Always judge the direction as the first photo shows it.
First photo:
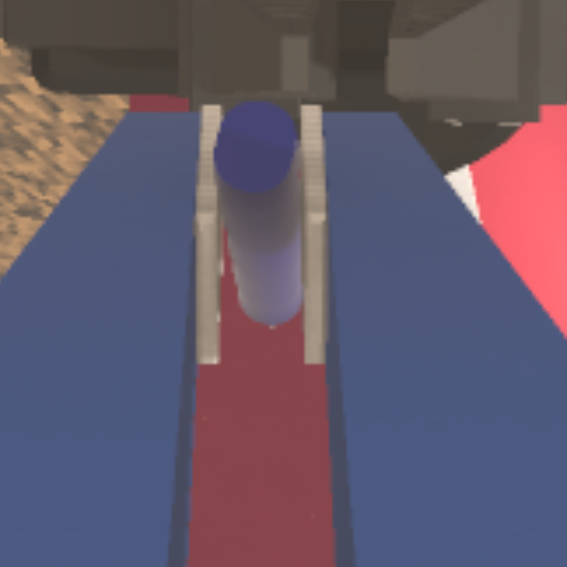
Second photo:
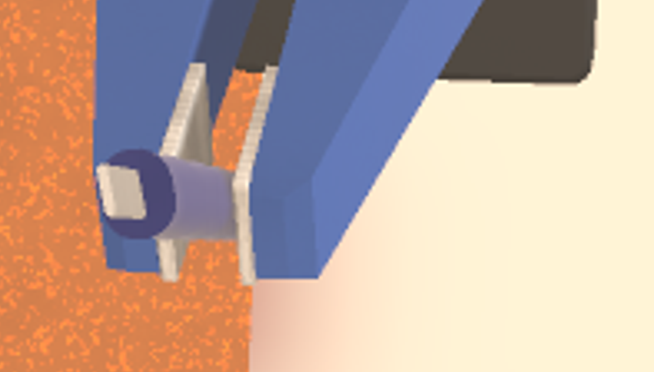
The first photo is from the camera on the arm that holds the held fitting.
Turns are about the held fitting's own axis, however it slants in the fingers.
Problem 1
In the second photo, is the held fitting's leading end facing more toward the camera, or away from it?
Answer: Toward
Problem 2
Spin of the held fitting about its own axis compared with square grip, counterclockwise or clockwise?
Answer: Clockwise
